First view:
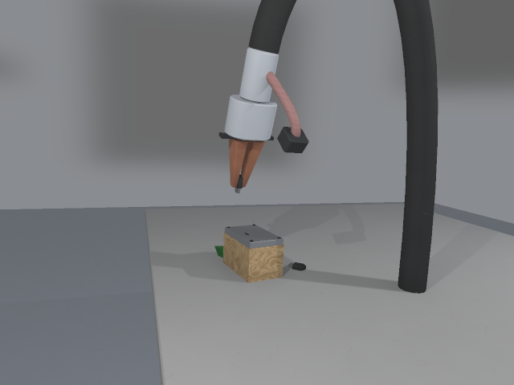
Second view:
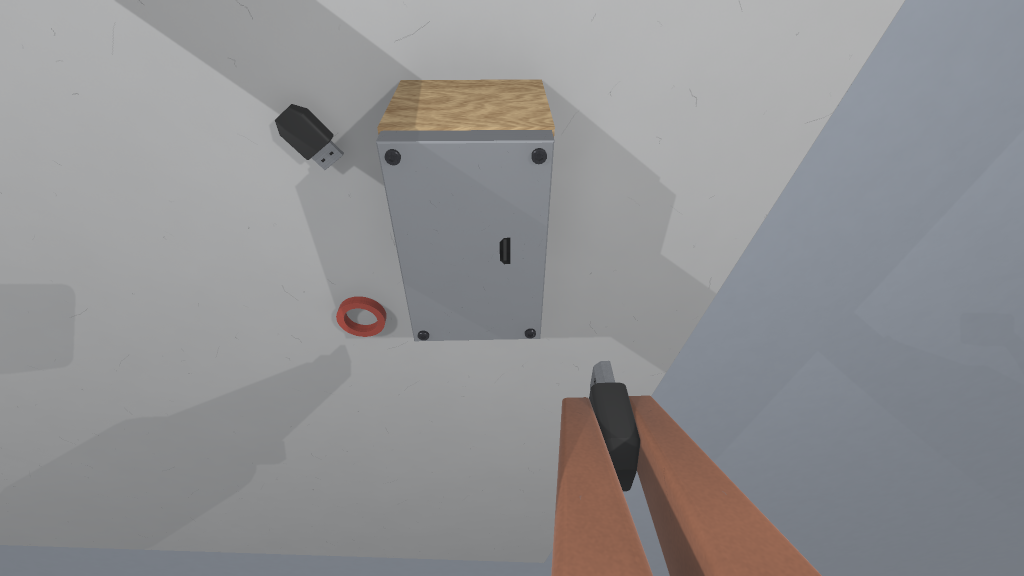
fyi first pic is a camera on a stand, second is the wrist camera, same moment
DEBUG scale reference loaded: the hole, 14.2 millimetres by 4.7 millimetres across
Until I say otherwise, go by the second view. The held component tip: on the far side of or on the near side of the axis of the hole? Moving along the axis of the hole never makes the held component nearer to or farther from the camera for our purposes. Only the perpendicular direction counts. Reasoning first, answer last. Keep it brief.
The second view: leading end at (599, 375), hole at (505, 251)
The first view: leading end at (237, 192), hole at (246, 233)
Let g be the gap along the axis, d the offset away from the second view's camera, and s the offset to the right in the second view
s ≈ 27.1 mm
In the second view it looks 37.5 mm out along the axis: 0.59 g + 0.8 d - 0.09 s = 37.5
In the first view it looks 69.2 mm out along the axis: 0.96 g + 0.22 d - 0.15 s = 69.2
Solving: g = 78.1 mm, d = -7.7 mm
=> Near side
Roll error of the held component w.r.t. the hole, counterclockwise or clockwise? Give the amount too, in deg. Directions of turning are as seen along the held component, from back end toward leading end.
Counterclockwise, 1°
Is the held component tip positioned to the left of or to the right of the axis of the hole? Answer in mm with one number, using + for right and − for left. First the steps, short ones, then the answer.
Leading end at (599, 375), hole at (505, 251)
Gap along the axis ≈ 77.8 mm
Pushed straight in, it lands at (566, 229)
Its miss has a component of 63.2 px right
Scale that way ≈ 2.33 px/mm
Offset = 63.2 / 2.33 = 27.1 mm
=> 27.1
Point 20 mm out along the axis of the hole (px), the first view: (247, 223)
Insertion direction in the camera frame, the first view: [-0.04, 0.99, 0.16]
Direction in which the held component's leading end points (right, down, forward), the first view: [-0.05, 0.99, 0.15]
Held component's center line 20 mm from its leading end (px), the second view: (612, 437)
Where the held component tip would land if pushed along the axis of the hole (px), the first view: (236, 236)
